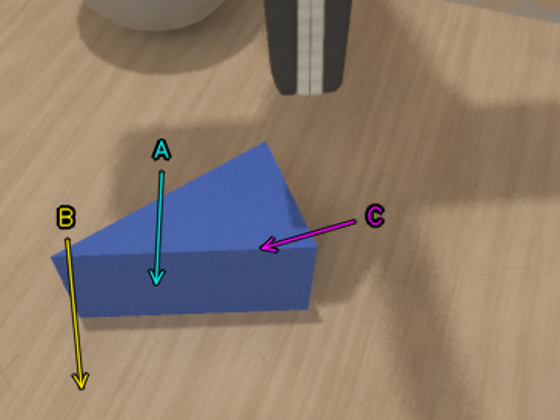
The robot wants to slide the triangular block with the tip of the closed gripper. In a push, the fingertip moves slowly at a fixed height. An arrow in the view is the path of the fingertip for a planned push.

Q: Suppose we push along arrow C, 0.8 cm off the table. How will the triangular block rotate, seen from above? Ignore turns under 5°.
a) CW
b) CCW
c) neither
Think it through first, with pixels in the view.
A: The push goes from (354, 221) to (262, 248).
In the view, it goes mostly left.
The center of mass is at (216, 246). Projected to the push's height, it's at (217, 262).
The push's line passes through the center of mass.
Pushing left, through the center of mass, slides it with almost no turn.
Answer: c
